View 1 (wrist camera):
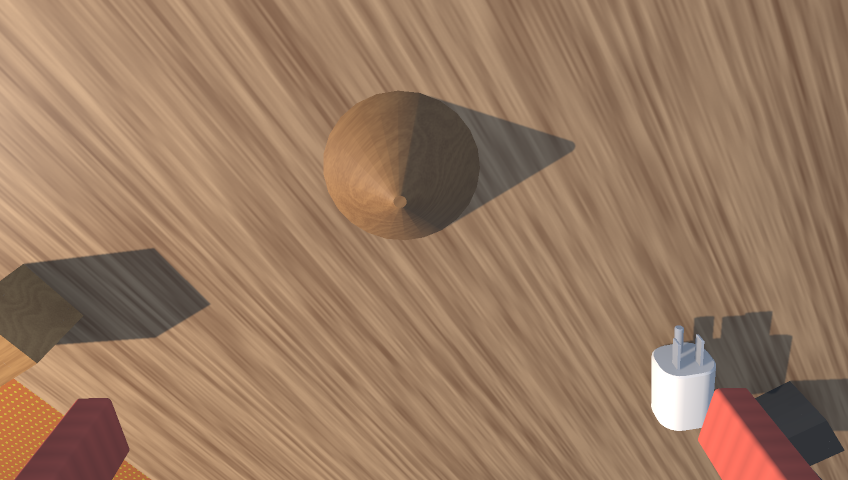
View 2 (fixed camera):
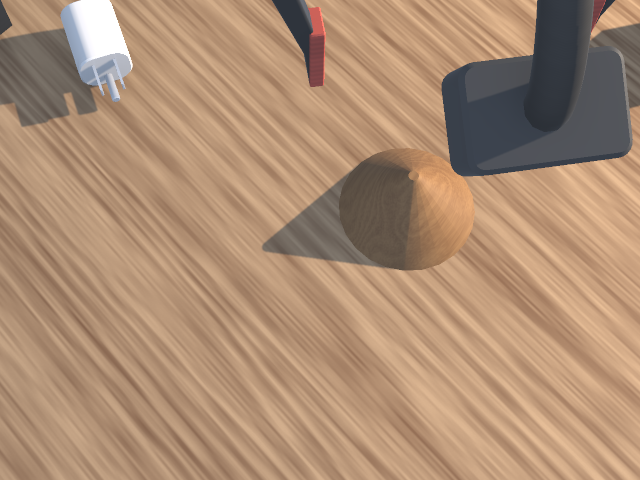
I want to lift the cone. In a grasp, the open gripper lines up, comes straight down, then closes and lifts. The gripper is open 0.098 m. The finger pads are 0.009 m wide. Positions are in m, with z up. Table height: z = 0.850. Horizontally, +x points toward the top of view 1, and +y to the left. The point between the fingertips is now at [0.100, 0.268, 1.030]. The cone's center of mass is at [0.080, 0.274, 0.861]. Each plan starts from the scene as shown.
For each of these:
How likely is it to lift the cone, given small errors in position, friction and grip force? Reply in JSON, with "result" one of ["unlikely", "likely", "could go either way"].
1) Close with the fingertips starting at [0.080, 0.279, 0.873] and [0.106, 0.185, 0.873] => {"result": "unlikely"}
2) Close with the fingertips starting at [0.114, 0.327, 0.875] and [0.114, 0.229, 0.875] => {"result": "unlikely"}
